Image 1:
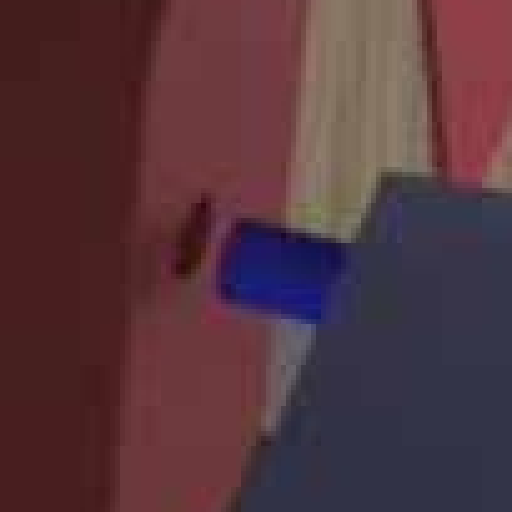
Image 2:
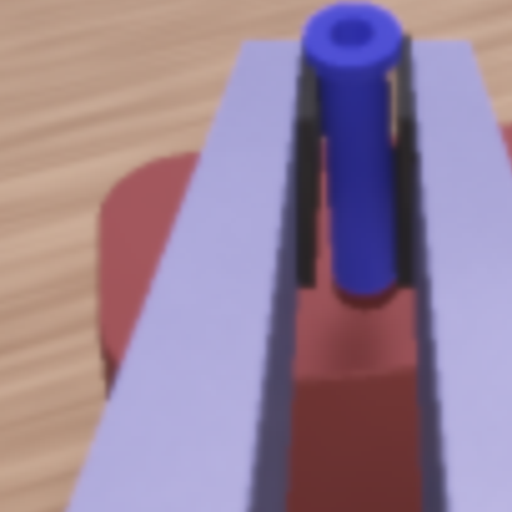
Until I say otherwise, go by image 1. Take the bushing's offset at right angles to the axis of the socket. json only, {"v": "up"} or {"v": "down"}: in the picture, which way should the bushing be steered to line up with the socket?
{"v": "up"}
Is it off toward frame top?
No
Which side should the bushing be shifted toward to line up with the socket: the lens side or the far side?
the far side
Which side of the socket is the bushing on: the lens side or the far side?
the lens side
